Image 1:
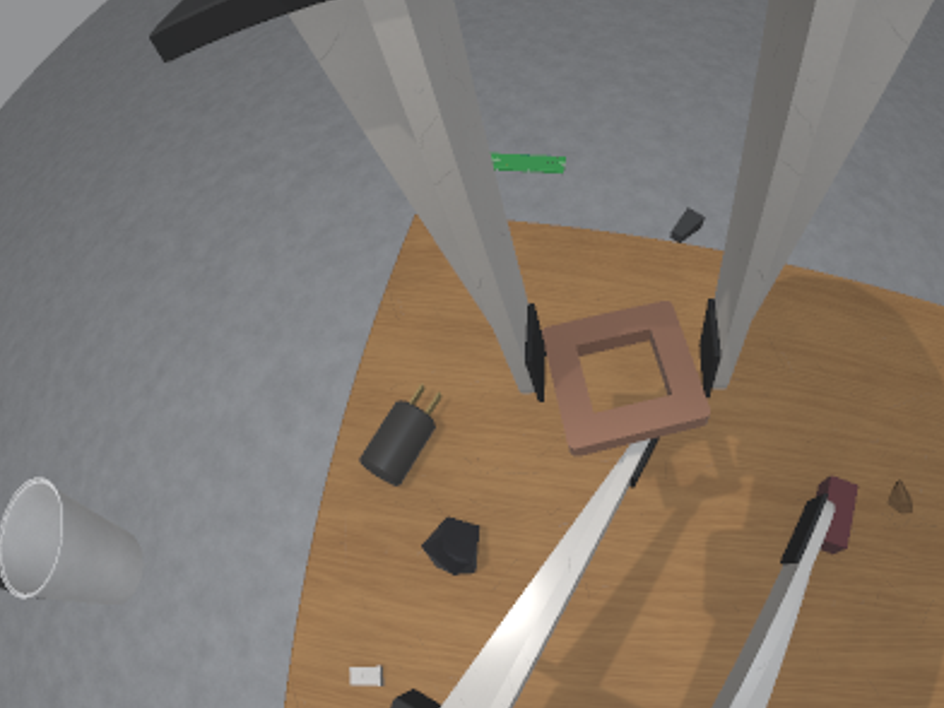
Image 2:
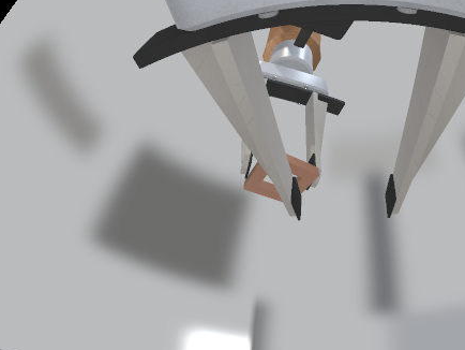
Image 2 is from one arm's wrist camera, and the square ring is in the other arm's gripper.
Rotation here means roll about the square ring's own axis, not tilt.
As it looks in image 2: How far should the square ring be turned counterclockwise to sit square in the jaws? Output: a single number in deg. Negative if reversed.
13

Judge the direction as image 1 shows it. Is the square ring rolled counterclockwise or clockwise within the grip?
counterclockwise

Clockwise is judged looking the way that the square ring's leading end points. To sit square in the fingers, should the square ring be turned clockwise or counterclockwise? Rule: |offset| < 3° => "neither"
clockwise
